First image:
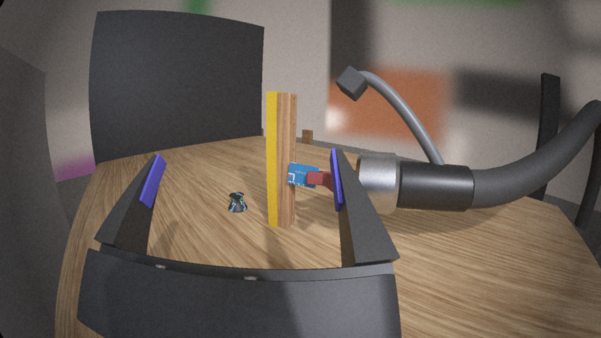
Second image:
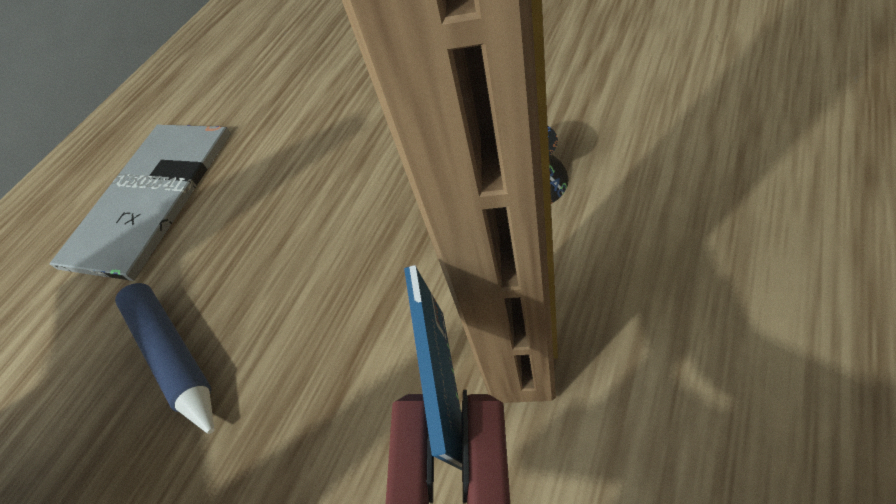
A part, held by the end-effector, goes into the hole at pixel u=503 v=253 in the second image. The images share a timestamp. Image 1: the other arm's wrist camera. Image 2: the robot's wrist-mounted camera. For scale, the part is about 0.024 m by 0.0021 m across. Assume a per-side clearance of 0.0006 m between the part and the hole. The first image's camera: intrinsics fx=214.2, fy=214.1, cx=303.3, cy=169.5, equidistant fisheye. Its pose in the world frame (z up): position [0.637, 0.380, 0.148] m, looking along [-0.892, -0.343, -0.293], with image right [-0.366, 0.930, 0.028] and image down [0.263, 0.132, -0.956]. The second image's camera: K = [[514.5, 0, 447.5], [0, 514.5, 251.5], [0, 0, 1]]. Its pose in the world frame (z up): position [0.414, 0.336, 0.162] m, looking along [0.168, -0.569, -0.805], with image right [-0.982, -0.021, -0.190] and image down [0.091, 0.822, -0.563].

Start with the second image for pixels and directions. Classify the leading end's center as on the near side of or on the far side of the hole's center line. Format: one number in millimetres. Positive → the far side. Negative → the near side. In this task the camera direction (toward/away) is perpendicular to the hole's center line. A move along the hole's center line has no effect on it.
11
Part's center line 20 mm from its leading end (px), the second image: (442, 392)
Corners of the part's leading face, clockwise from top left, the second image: (403, 267), (415, 264), (443, 312), (433, 314)
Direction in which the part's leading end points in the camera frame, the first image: [-0.97, -0.20, 0.15]
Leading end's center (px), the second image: (425, 292)
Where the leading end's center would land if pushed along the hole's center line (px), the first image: (287, 172)
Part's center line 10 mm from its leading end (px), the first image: (297, 174)
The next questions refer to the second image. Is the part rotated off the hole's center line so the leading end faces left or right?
Left
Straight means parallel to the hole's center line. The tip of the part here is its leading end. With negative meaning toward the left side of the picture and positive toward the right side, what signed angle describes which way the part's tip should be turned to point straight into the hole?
+11°
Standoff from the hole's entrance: 2 mm
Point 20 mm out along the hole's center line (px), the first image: (309, 163)
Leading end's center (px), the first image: (288, 172)
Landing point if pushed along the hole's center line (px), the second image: (425, 284)
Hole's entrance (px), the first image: (293, 161)
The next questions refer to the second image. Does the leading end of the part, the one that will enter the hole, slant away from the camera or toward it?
toward
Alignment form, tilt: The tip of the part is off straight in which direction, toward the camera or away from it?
The tip is off straight by 5° toward the camera.
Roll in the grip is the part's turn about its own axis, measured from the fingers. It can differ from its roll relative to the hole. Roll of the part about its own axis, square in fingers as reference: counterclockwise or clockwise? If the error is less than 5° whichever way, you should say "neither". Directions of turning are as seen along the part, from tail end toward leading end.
Counterclockwise
